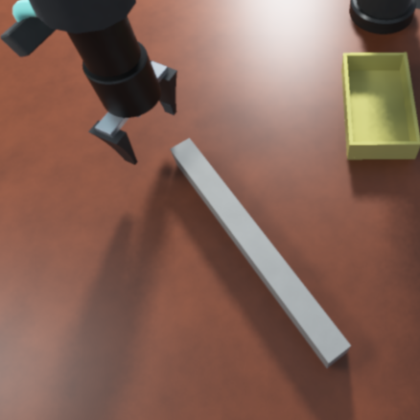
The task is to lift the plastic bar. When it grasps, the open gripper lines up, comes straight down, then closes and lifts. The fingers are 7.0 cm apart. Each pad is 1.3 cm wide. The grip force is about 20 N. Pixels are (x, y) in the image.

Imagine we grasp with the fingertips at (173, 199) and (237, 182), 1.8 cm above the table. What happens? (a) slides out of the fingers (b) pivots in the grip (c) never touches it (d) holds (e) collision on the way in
b
